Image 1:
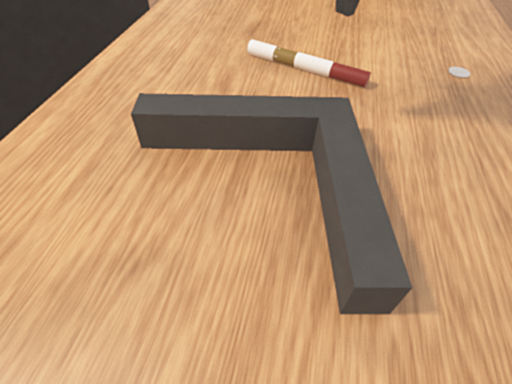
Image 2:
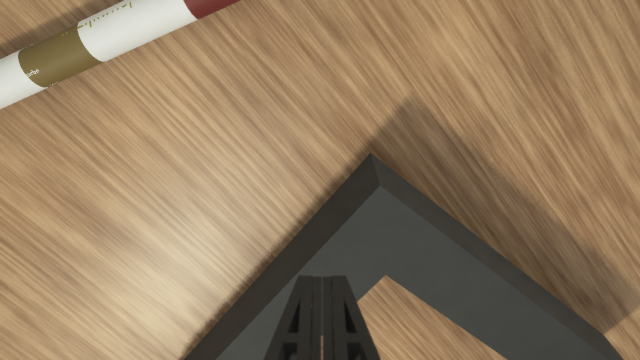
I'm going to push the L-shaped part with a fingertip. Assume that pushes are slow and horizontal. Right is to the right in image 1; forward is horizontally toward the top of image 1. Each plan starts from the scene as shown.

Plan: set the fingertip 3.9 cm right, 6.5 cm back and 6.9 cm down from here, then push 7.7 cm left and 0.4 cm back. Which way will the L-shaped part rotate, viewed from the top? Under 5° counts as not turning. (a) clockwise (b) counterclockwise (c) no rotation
c

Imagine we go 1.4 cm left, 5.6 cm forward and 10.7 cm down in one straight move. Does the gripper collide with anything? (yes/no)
yes

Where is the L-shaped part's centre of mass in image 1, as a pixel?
(285, 153)

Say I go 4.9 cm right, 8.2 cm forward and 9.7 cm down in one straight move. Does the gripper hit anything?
Yes.

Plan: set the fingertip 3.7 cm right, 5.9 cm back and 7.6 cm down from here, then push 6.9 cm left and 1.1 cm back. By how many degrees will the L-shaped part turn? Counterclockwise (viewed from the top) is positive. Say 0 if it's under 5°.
0

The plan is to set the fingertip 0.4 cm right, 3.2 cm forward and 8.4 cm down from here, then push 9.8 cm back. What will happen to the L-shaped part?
It slides, and turns clockwise by about 25° (seen from above).

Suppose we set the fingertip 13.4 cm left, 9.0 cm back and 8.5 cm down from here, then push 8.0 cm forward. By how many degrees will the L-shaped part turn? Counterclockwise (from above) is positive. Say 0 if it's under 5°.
-18

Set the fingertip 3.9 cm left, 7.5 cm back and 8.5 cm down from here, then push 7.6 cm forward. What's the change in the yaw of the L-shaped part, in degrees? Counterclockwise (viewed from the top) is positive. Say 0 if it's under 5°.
0

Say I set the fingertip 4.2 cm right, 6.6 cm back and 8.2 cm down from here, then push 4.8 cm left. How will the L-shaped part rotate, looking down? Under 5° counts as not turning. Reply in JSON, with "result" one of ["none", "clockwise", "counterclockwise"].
{"result": "none"}

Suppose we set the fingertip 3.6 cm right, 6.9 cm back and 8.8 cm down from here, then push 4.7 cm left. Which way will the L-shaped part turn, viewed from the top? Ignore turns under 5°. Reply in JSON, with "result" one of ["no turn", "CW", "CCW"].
{"result": "no turn"}

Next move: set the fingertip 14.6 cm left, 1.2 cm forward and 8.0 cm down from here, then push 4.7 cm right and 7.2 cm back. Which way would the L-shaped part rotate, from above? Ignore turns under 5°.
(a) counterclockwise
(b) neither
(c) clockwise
a

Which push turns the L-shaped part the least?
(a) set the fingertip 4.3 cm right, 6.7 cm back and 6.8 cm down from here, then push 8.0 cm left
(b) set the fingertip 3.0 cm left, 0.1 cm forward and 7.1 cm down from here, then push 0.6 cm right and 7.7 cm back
(a)
